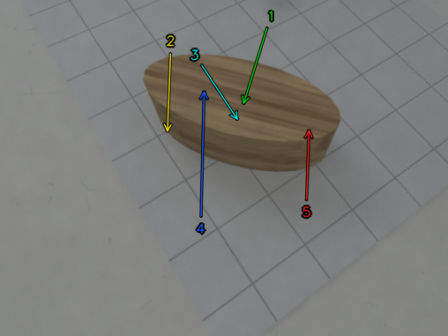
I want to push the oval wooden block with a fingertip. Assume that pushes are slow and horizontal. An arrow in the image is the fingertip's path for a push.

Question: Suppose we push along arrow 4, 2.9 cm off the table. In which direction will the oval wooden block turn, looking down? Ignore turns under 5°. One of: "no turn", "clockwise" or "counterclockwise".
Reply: clockwise
